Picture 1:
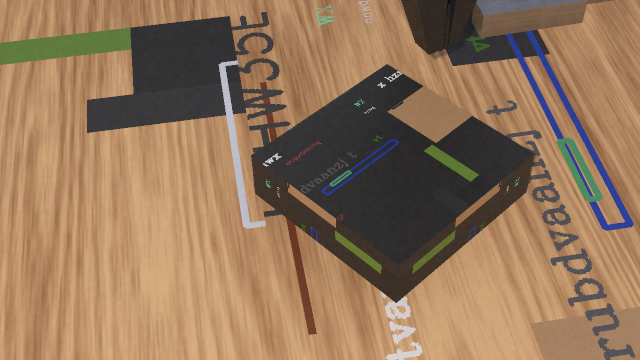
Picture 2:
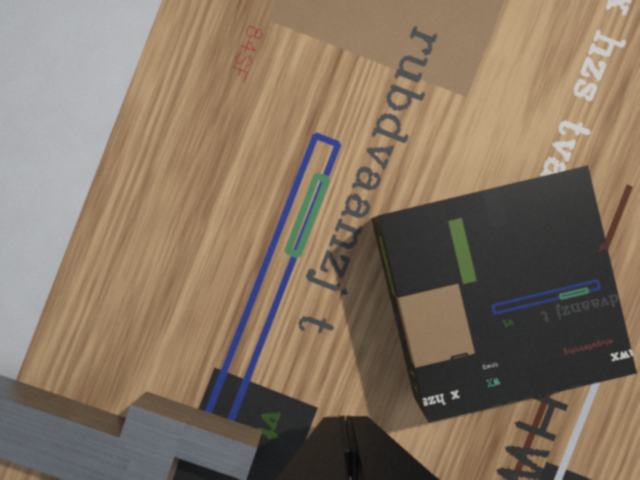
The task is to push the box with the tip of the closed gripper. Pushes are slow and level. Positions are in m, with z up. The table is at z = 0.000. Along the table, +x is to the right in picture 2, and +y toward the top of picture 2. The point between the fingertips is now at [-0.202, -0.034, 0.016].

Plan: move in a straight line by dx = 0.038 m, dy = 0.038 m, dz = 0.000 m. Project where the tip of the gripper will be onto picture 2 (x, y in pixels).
[455, 319]

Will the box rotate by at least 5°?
No.
